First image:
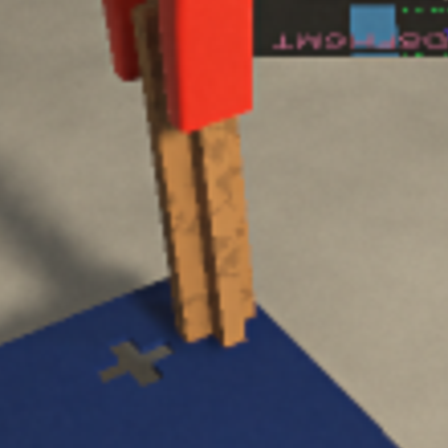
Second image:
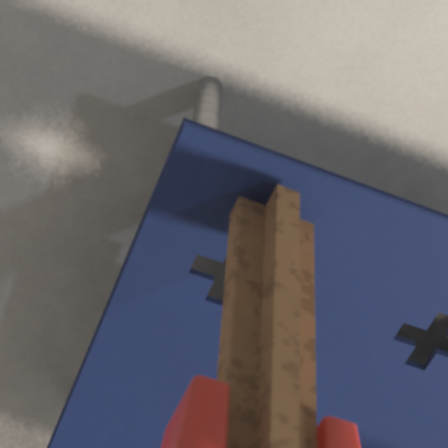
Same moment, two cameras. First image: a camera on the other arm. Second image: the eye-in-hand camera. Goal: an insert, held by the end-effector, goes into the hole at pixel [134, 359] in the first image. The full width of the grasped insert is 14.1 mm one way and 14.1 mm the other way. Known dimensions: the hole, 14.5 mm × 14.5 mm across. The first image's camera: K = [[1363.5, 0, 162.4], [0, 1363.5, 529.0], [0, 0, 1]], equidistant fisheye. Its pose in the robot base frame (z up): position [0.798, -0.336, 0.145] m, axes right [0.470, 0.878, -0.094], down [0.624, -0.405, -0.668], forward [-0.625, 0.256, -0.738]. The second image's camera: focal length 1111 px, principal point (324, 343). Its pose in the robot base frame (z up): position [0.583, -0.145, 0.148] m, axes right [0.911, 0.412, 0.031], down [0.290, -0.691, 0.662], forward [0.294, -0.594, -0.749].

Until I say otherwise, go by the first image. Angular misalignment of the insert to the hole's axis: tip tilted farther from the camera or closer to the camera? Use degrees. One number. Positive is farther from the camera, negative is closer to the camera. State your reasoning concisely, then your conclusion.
If it were straight, the insert would be seen about 51° from end-on
It's seen about 51° from end-on
Its back end leans 51 - 51 = 0°
=> 0

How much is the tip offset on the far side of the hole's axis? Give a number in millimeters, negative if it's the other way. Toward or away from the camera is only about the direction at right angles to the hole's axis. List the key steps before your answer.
The first image: tip at (216, 326), hole at (134, 359)
The second image: tip at (272, 216), hole at (230, 275)
Let g be the gap along the axis, d the offset away from the first image's camera, and s the offset to the right in the first image
s ≈ 15.4 mm
In the first image it looks 4.0 mm out along the axis: 0.76 g + 0.65 d - 0.03 s = 4.0
In the second image it looks -10.8 mm out along the axis: 0.62 g - 0.54 d - 0.57 s = -10.8
Solving: g = 1.3 mm, d = 5.3 mm
=> +5.3

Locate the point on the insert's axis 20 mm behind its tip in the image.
(206, 237)

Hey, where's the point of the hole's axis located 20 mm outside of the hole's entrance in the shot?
(122, 271)

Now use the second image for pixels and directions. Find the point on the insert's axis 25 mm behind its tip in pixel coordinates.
(269, 308)

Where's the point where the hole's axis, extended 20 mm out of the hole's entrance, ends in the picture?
(226, 348)

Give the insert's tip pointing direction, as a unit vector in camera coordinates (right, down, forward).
[-0.01, -0.67, 0.74]

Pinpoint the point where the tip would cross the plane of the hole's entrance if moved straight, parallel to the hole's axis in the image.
(272, 211)

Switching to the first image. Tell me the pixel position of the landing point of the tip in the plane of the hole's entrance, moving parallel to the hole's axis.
(217, 332)

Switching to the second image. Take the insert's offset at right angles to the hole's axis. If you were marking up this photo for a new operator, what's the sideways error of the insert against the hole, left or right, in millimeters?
Right, 7.2 mm
